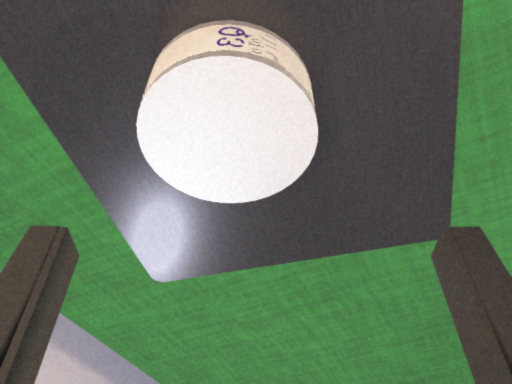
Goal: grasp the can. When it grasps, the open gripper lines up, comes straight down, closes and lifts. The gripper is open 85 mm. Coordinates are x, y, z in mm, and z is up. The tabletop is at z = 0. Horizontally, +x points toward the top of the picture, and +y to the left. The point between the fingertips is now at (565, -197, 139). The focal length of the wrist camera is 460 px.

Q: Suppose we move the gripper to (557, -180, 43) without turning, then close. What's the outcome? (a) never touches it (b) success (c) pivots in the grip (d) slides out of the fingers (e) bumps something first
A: a
